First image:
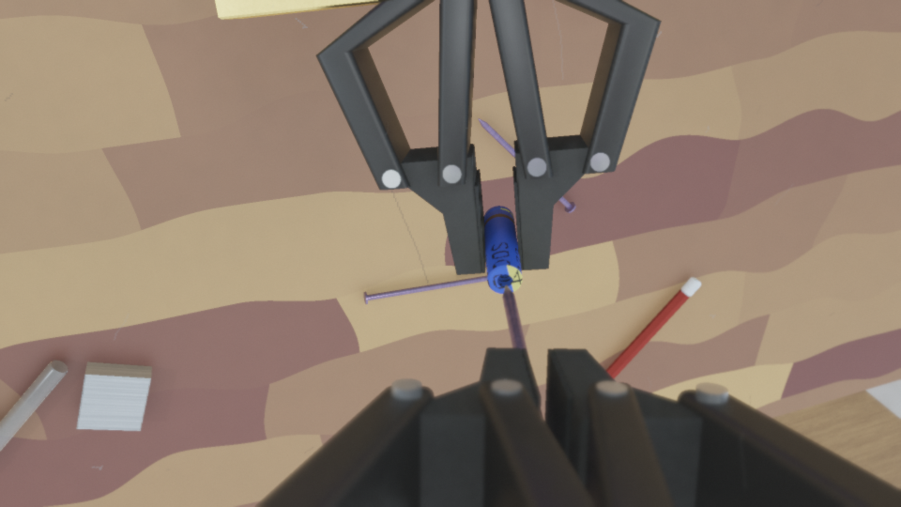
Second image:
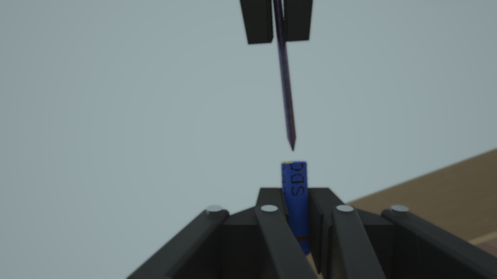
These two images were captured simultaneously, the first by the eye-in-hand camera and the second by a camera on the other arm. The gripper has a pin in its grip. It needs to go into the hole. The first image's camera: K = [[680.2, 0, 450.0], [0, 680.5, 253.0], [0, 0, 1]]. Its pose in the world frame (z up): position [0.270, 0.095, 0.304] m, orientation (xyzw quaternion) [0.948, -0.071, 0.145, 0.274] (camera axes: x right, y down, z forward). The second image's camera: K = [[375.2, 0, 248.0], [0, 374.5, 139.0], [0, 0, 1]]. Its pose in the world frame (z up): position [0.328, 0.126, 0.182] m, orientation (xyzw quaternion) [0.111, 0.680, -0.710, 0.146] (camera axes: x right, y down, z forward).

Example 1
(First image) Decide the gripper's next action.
Swing the pin's tail end 4° left, pivoting on its tip. Shift the pin 1.0 mm away from the camera. Then slide it straight in.
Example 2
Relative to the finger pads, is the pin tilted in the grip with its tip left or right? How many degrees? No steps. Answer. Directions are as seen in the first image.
4° left
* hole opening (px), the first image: (504, 280)
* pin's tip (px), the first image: (506, 285)
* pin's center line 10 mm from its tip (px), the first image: (511, 310)
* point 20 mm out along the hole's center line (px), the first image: (510, 332)
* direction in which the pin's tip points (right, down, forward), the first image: [-0.05, -0.54, 0.84]
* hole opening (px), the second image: (293, 161)
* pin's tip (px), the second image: (293, 151)
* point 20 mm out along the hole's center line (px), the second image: (291, 102)
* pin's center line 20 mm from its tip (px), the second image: (286, 92)
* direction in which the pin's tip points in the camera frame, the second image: [0.10, 0.99, -0.04]
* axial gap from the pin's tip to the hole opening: 3.5 mm
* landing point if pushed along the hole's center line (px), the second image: (293, 161)
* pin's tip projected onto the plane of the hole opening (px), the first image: (505, 277)
